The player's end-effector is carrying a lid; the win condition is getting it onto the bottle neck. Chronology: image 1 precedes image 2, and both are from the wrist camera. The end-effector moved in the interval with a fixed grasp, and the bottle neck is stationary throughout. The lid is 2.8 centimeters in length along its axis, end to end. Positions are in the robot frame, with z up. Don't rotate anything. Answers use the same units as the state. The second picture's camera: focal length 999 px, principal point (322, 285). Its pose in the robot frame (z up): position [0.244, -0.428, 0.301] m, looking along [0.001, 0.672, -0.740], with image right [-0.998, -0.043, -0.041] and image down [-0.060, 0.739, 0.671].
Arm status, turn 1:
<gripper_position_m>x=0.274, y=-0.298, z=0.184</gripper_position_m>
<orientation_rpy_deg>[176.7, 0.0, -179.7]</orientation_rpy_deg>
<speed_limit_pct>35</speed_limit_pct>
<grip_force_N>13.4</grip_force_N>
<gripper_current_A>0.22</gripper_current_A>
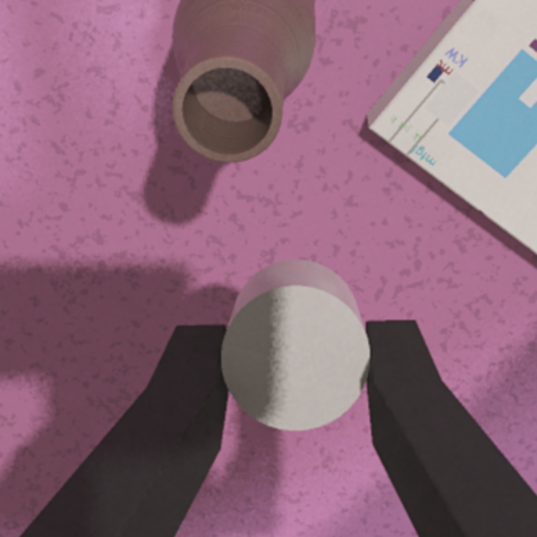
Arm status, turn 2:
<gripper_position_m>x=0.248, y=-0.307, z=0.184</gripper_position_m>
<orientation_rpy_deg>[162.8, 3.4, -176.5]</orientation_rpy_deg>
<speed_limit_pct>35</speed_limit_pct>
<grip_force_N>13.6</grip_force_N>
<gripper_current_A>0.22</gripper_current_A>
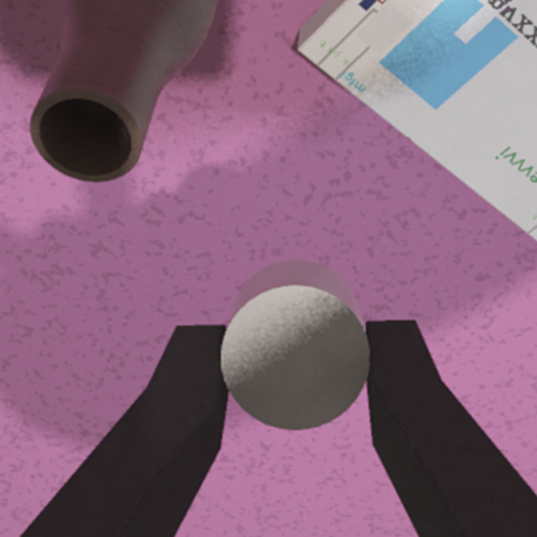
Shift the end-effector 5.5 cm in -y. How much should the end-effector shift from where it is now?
x=0.000, y=-0.055, z=0.000

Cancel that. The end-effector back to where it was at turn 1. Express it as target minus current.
x=0.026, y=0.009, z=0.000
